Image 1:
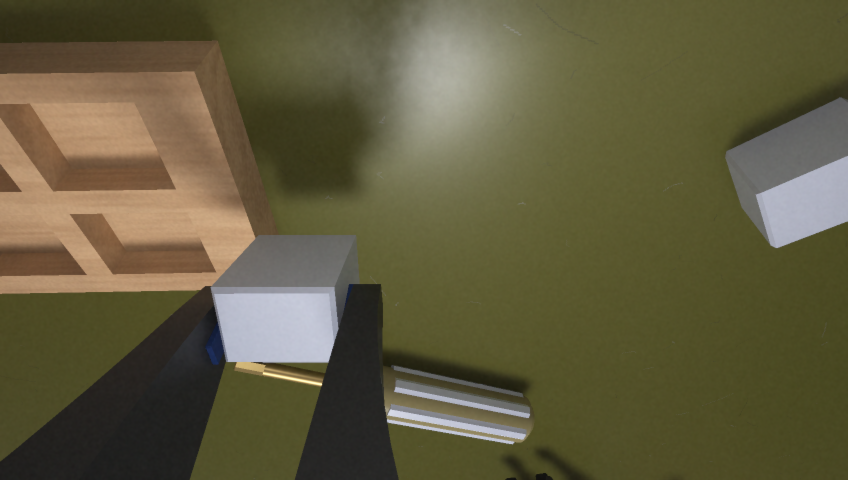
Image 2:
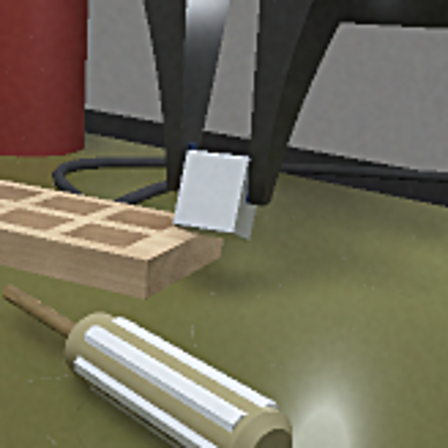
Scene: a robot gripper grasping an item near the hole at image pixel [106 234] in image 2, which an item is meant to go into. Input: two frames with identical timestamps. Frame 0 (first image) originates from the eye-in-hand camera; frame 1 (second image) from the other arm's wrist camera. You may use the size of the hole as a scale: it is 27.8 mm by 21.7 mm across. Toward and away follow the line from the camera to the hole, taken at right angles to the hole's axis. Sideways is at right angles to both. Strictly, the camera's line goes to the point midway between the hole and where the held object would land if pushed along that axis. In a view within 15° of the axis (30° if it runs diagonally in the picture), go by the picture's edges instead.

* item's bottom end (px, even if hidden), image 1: [311, 265]
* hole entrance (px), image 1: [147, 245]
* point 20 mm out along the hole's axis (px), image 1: [111, 308]
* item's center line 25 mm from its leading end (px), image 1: [280, 322]
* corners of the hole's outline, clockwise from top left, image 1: [69, 214], [187, 212], [216, 272], [112, 274]
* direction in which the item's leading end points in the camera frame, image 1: [0.01, -0.38, 0.92]
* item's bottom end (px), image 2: [210, 234]
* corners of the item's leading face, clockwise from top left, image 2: [175, 226], [230, 235], [245, 241], [192, 233]
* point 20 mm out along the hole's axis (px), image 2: [108, 182]
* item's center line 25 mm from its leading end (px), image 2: [225, 164]
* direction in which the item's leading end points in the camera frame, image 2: [-0.20, 0.98, 0.03]
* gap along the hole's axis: 0.81 cm
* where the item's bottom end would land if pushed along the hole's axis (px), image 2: [209, 256]
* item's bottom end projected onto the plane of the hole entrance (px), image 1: [316, 242]

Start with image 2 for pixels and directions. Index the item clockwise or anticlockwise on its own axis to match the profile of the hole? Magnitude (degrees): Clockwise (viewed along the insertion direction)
clockwise, 0.3°

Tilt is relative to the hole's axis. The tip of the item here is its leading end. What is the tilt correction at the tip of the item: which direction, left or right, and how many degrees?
Right, 8.3°

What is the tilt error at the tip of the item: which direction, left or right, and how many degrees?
Left, 8.3°

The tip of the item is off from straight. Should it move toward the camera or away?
away

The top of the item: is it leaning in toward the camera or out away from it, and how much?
Out away from the camera, 20.4 degrees

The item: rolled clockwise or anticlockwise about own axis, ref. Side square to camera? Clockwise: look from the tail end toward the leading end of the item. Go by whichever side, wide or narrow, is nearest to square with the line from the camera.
clockwise

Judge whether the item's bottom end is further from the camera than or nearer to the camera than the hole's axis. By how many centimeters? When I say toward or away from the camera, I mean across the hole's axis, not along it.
nearer, 1.99 cm

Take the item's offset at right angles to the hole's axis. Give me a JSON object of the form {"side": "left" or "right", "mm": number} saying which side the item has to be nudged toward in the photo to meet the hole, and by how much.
{"side": "left", "mm": 38.0}

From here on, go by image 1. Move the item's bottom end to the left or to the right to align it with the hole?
left

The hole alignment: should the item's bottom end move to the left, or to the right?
left
